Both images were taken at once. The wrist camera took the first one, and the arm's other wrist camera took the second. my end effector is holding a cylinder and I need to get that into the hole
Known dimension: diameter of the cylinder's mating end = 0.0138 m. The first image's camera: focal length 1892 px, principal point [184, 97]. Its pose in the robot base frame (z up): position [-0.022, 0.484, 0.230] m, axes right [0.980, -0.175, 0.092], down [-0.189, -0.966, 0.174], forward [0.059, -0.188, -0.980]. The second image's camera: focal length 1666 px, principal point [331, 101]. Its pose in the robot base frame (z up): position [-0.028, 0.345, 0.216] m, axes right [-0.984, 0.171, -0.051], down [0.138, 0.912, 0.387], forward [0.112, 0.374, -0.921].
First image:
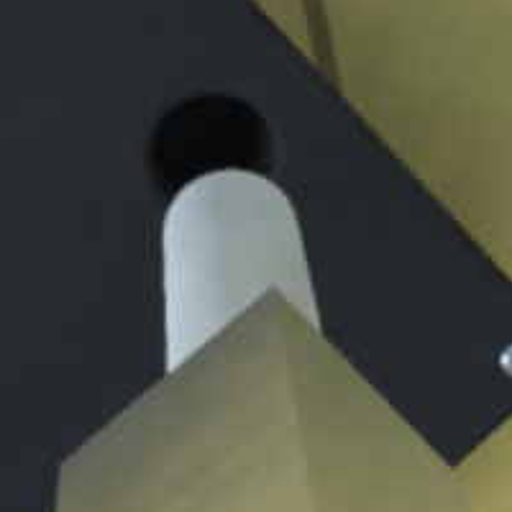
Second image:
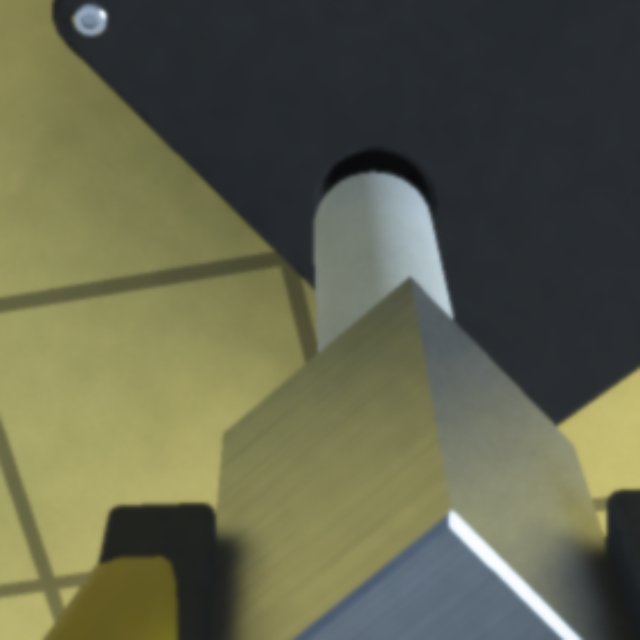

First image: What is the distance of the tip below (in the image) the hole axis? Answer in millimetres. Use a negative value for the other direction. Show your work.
Tip at [230, 228], hole at [214, 157]
Gap along the axis ≈ 14.6 mm
Pushed straight in, it lands at [215, 196]
Its miss has a component of 39.3 px toward the bottom of the picture
Scale that way ≈ 8.76 px/mm
Offset = 39.3 / 8.76 = 4.5 mm
=> 4.5
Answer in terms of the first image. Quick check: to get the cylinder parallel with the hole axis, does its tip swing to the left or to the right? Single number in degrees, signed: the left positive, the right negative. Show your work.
Tip at [230, 228]
50 mm back along its center line: [258, 449]
If it were straight, that would be at [304, 382]
The difference has a component of 44.7 px to the left
At about 12.62 px/mm, that's 44.7 / 12.62 = 3.5 mm
Its tail end leans asin(3.5 / 50) = 4° that way, so its tip points to the right
=> 4
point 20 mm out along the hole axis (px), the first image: [236, 197]
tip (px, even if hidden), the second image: [371, 223]
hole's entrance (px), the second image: [374, 202]
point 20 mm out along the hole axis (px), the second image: [370, 278]
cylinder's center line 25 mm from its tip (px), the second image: [382, 308]
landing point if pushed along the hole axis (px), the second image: [375, 170]
